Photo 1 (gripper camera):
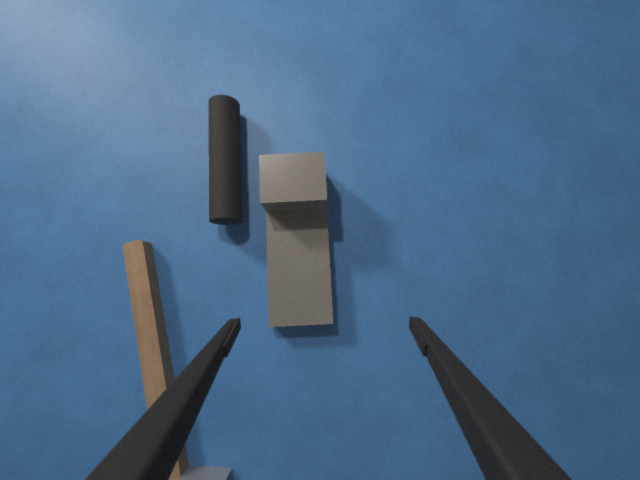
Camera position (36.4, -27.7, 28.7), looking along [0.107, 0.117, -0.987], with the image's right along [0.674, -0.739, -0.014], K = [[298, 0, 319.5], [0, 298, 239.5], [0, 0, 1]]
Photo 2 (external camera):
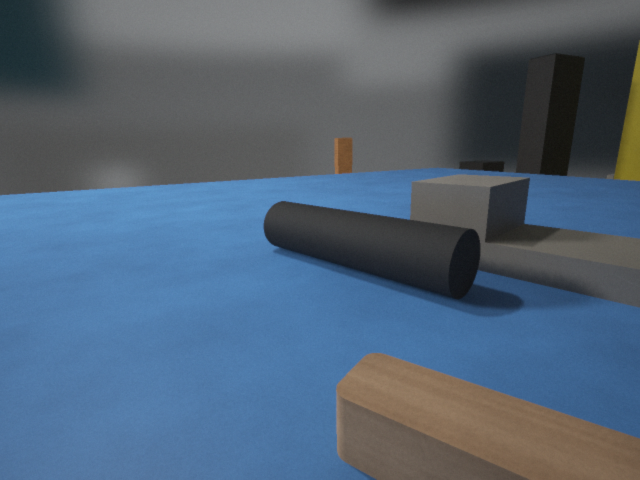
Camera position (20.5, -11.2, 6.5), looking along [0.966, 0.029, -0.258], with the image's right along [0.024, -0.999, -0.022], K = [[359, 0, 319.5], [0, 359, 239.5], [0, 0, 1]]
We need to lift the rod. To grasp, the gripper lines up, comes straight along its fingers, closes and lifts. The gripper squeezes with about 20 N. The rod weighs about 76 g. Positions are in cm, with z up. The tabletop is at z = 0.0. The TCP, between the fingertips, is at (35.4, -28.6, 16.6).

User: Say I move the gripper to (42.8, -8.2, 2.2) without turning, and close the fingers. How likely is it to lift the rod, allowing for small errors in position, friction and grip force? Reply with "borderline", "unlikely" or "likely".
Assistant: borderline

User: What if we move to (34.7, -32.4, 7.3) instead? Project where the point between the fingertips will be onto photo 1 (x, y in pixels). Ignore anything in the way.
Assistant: (357, 353)

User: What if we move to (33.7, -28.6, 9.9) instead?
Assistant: (305, 331)

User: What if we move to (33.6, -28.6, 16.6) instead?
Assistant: (292, 358)

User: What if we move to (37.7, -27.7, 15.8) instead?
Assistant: (343, 265)
